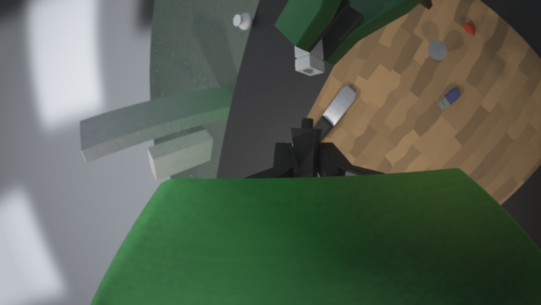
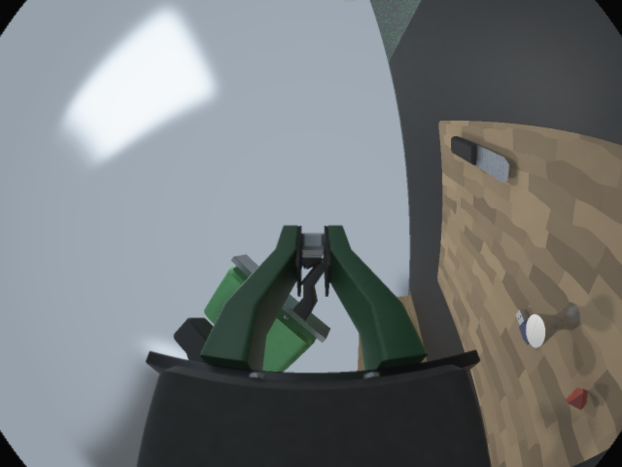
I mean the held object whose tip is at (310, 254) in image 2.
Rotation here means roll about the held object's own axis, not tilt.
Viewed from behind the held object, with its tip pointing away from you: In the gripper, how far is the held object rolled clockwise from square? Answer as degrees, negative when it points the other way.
-25

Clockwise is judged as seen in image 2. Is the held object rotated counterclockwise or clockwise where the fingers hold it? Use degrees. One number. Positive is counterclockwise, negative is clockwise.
-25

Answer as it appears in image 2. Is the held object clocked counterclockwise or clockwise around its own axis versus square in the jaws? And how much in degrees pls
clockwise, 25°
